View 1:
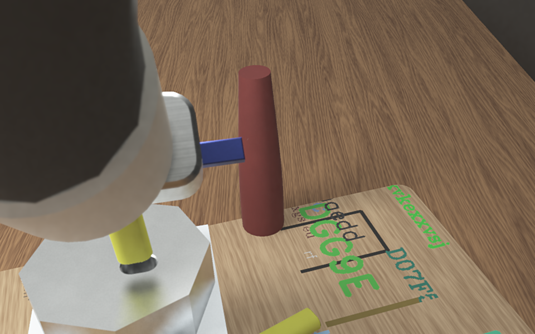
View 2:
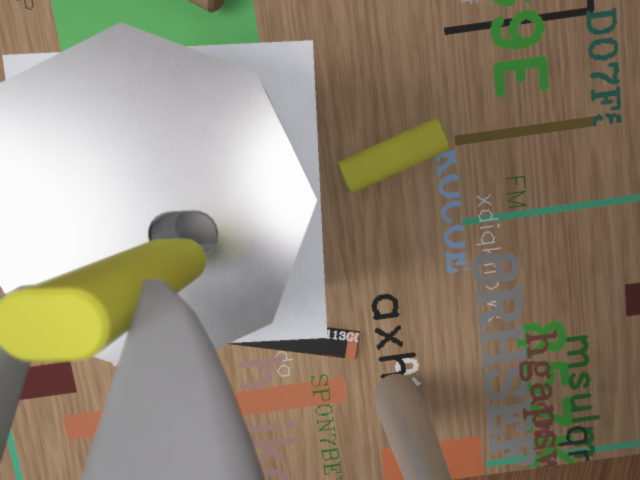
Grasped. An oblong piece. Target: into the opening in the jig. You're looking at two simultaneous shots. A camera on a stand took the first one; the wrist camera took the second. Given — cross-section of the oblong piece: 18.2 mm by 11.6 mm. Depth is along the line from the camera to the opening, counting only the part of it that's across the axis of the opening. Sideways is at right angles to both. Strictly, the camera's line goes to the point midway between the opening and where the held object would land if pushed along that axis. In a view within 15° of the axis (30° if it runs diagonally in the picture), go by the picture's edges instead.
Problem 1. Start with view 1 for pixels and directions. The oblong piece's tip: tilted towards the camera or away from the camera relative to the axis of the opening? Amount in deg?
0°

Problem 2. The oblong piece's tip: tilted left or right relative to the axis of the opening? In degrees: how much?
3° right

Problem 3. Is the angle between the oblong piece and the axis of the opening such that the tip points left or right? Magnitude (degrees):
3° right

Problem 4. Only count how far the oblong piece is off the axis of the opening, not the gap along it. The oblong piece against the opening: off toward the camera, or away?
toward the camera

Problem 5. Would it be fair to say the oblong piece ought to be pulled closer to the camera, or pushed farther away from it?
pushed

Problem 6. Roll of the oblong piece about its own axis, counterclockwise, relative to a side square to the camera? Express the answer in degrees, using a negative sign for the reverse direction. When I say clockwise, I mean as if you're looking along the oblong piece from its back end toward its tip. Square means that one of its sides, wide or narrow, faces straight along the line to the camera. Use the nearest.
-11
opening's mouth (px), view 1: [138, 264]
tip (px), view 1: [135, 256]
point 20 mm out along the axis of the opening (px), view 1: [132, 235]
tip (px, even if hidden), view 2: [173, 259]
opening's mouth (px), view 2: [183, 234]
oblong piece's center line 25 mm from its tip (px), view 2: [134, 281]
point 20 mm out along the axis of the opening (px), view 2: [160, 244]
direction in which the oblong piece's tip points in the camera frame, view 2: [0.03, -0.14, 0.99]
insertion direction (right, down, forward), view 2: [-0.01, -0.13, 0.99]
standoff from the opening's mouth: 11 mm
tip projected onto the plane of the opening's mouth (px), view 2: [184, 253]
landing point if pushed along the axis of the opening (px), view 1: [139, 271]

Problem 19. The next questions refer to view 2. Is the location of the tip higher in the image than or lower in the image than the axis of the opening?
lower

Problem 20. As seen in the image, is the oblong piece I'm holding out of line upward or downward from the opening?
downward
